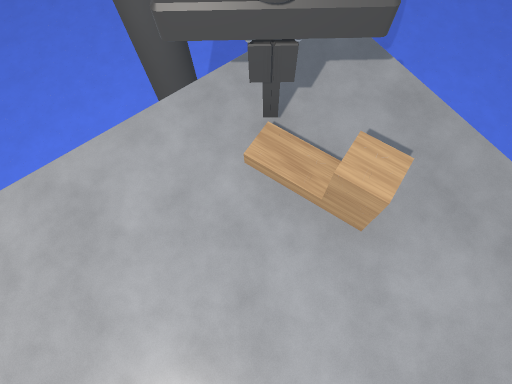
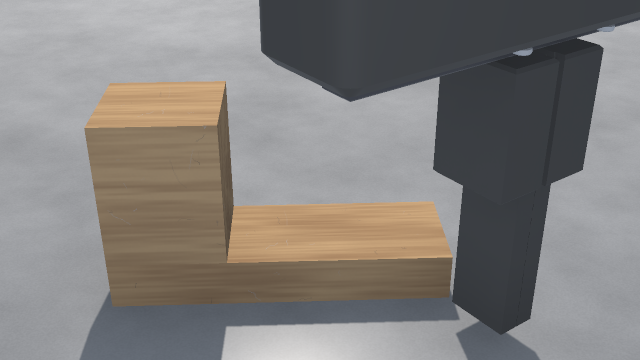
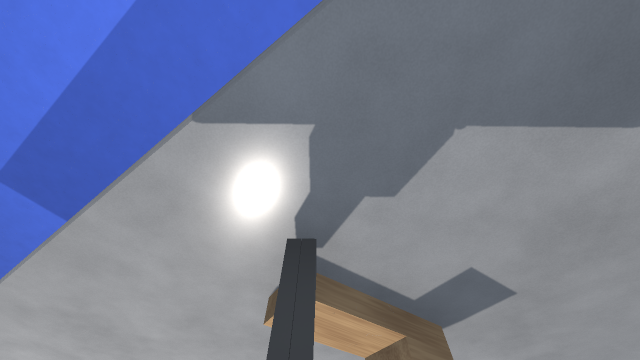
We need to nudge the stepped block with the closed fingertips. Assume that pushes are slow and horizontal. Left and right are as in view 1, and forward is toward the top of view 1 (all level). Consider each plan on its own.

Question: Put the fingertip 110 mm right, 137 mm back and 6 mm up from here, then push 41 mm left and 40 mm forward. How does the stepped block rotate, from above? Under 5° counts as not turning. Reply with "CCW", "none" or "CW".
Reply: none

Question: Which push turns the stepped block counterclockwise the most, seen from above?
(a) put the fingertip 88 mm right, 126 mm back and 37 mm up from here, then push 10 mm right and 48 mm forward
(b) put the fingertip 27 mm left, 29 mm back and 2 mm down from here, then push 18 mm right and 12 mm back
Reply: (a)

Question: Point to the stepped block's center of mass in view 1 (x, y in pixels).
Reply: (337, 177)

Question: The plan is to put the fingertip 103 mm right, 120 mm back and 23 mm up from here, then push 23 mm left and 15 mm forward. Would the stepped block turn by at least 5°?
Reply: No

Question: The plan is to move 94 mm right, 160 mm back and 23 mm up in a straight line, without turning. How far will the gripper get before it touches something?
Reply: About 15 mm
